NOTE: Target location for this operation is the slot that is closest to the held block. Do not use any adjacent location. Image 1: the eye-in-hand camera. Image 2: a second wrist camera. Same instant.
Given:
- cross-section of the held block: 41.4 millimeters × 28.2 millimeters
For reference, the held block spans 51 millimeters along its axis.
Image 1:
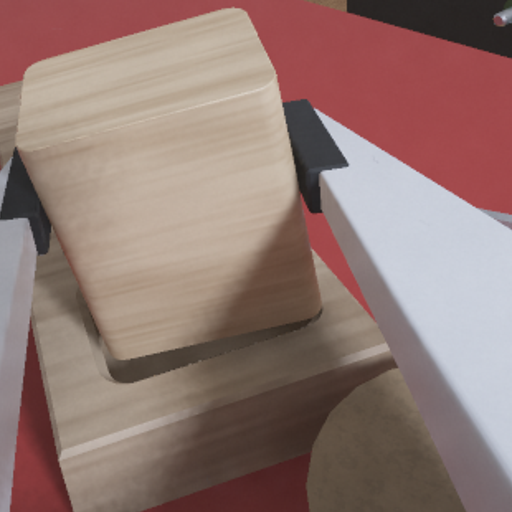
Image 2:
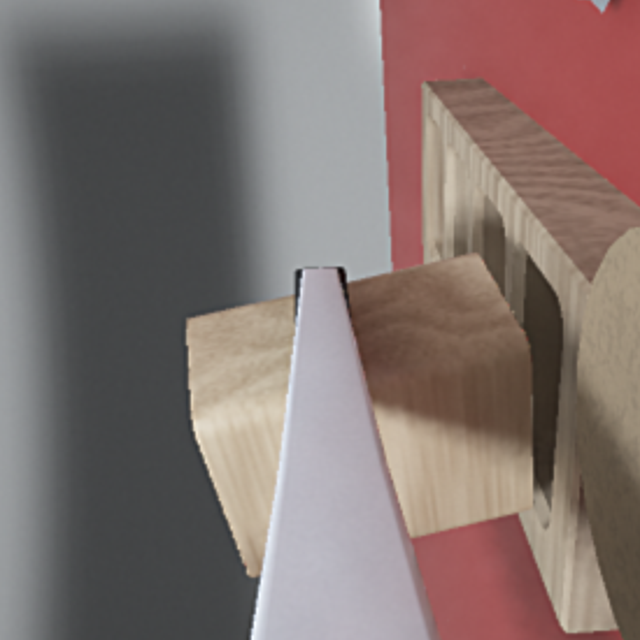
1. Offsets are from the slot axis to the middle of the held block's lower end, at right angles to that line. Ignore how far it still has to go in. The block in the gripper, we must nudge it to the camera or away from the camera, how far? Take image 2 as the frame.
Away from the camera, 3.5 mm.
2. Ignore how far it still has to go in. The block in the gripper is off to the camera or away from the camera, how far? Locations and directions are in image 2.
To the camera, 3.5 mm.
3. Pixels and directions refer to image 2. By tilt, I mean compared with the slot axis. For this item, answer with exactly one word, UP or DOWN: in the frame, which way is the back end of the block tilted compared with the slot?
DOWN
